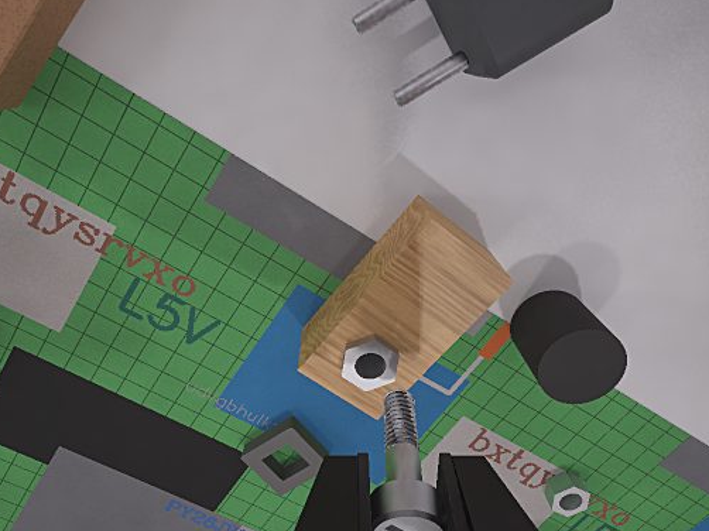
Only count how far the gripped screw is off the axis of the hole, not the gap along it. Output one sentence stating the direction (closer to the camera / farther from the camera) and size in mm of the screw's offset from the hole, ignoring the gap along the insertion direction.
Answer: The screw is 5.3 mm farther from the camera.

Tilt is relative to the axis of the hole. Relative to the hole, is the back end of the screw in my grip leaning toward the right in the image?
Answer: No

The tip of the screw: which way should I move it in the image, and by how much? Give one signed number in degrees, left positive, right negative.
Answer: 5°

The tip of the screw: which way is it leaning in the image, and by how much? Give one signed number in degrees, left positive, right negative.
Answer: -5°

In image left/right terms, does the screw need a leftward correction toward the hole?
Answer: Yes

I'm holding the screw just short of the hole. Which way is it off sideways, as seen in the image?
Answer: Right.

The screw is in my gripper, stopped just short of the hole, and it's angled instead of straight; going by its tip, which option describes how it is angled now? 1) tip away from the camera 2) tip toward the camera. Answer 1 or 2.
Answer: 2
